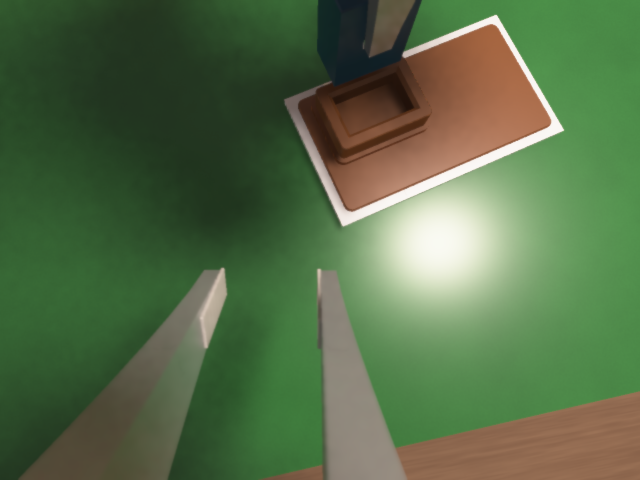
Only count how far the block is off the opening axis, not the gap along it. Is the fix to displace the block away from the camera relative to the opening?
No
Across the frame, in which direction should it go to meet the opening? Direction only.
right
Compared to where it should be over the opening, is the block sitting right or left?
left
